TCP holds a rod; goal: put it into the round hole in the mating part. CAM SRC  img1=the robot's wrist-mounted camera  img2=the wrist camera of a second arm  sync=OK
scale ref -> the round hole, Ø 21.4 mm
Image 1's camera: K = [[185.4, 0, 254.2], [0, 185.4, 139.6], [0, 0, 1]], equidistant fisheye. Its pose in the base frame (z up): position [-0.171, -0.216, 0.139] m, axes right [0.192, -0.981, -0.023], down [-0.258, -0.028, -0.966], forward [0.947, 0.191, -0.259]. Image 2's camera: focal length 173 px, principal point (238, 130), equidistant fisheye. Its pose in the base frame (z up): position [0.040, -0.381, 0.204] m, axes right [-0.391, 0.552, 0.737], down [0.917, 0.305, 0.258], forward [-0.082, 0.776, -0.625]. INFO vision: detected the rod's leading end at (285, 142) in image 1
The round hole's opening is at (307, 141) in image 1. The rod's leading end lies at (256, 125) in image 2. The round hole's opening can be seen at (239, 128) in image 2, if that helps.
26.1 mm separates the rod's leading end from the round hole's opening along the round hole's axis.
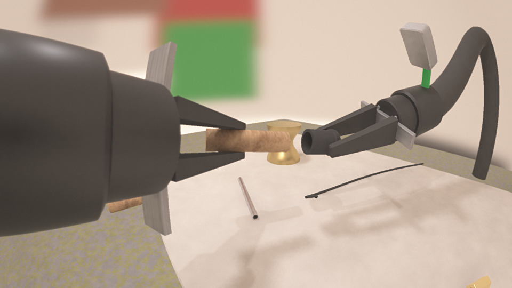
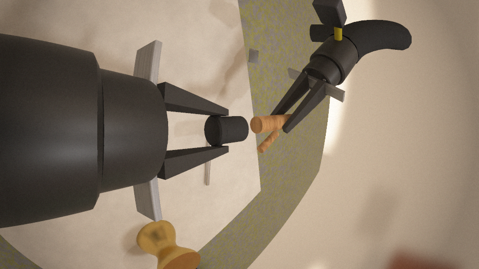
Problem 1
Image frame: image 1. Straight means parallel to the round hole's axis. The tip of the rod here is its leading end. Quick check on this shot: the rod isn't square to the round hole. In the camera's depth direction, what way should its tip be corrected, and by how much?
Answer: Toward the camera, 2°
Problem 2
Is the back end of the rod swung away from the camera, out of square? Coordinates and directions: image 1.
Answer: No
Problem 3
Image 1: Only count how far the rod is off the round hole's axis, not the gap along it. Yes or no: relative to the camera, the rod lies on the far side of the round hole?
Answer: No
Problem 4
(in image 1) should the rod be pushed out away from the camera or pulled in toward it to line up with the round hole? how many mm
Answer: pushed out away from the camera, 2.5 mm
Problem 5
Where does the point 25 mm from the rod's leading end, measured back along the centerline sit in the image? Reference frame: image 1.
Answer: (262, 141)
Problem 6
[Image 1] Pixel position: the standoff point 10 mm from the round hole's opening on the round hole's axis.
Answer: (298, 141)
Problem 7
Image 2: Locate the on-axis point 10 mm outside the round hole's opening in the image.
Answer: (246, 128)
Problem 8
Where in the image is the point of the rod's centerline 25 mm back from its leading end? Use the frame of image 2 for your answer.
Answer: (269, 123)
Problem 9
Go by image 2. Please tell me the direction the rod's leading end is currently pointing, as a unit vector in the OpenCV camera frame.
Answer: [-0.76, 0.11, -0.65]
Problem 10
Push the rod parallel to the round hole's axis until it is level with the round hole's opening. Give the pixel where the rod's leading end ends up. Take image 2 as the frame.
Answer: (239, 126)
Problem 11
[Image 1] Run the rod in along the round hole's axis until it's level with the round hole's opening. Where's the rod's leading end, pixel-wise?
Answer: (308, 142)
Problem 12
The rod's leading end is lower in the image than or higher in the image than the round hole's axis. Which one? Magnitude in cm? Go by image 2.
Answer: Higher, 0.27 cm
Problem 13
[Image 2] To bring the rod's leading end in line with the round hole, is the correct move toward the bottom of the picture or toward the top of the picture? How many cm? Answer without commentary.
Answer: Down, 0.27 cm
